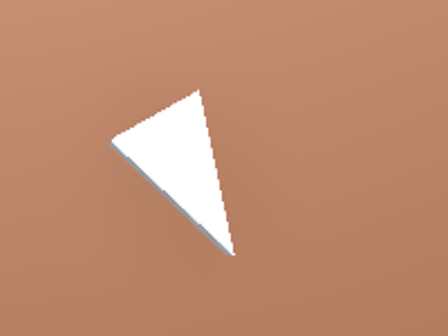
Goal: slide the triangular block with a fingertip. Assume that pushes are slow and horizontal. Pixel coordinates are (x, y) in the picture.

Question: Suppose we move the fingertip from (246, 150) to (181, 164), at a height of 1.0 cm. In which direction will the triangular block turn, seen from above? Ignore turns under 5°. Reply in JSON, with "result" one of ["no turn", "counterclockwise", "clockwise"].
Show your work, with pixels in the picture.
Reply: In the picture, it goes mostly left.
The center of mass is at (178, 163).
The push's line passes through the center of mass.
Pushing left, through the center of mass, slides it with almost no turn.
Answer: {"result": "no turn"}
